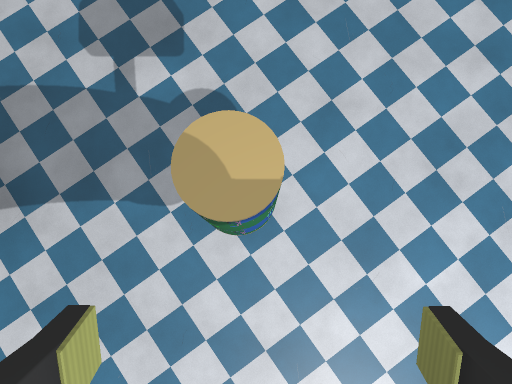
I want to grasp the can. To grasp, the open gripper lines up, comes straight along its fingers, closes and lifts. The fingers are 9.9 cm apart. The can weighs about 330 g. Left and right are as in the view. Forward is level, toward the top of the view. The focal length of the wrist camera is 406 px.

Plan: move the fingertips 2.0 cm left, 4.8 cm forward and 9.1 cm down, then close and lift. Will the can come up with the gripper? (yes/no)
no

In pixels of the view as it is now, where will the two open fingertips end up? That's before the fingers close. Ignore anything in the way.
(131, 214) and (311, 215)

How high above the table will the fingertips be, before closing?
12.9 cm

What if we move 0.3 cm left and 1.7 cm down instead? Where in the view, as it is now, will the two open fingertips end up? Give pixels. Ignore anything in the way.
(108, 325) and (391, 326)
